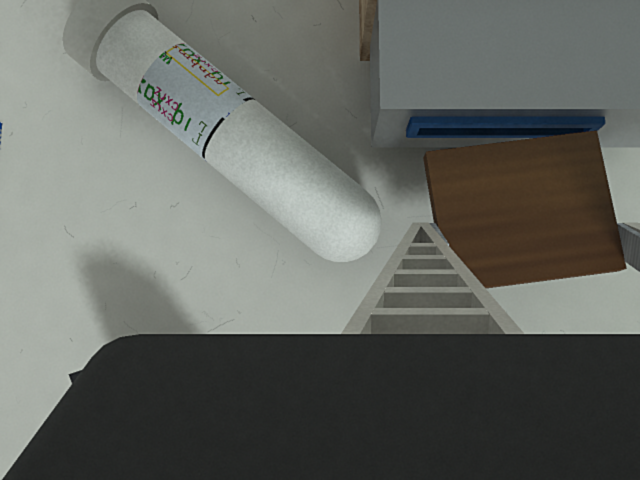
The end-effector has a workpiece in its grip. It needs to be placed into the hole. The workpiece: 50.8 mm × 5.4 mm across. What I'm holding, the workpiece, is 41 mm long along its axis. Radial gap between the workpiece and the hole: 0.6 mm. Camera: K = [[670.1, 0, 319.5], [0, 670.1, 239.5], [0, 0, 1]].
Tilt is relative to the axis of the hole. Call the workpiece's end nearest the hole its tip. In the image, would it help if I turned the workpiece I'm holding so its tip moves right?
Yes
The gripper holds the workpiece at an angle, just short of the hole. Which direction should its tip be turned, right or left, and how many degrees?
Right, 7 degrees
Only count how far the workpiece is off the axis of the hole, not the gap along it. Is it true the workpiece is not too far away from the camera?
Yes
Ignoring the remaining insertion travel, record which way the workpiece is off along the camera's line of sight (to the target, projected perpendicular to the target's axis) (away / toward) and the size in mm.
Toward, 5.6 mm
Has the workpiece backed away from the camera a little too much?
No
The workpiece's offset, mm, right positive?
1.6 mm
